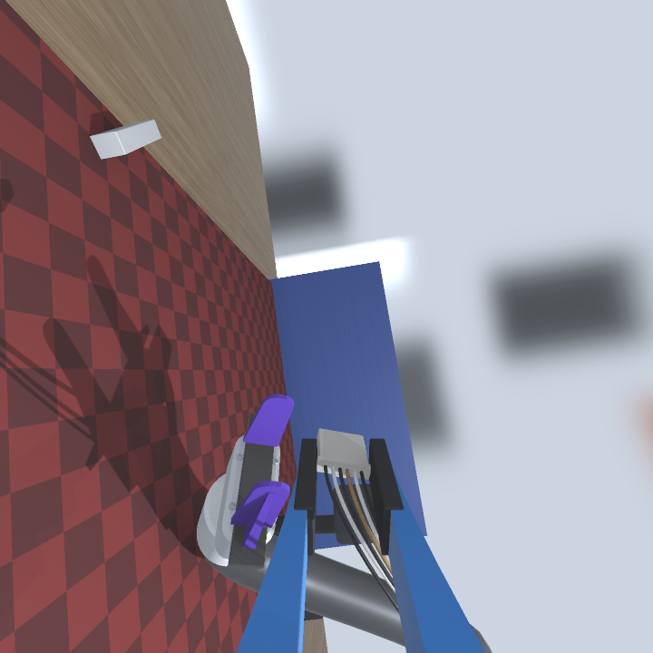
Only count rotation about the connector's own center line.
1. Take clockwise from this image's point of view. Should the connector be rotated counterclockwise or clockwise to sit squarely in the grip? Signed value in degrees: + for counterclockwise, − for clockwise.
12
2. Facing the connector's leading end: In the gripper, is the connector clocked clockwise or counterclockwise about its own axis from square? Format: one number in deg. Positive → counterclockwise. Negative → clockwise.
12
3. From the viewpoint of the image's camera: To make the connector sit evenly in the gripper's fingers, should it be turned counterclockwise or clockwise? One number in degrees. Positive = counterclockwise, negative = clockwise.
12
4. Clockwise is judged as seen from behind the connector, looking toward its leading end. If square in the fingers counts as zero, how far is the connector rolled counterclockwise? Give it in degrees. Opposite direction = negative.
-12
